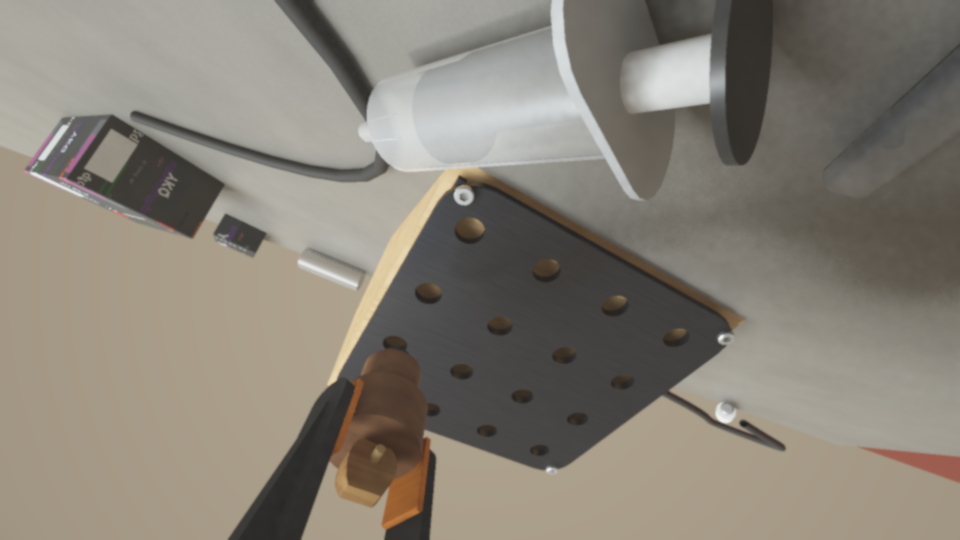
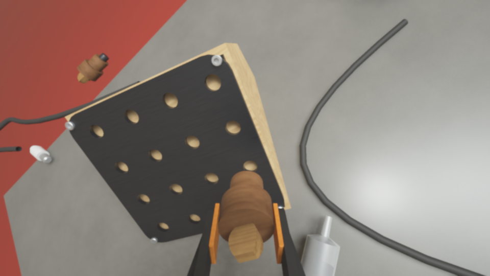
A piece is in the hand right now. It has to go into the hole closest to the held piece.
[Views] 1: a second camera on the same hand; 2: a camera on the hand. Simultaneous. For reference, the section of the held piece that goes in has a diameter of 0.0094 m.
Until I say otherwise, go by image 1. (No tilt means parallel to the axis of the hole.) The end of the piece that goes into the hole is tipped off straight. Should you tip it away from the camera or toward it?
toward

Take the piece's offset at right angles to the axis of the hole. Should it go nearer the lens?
Yes

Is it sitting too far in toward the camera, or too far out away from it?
Too far out away from it

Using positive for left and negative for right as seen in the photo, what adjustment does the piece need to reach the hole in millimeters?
-5.5 mm

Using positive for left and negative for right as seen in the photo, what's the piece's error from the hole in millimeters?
+5.5 mm
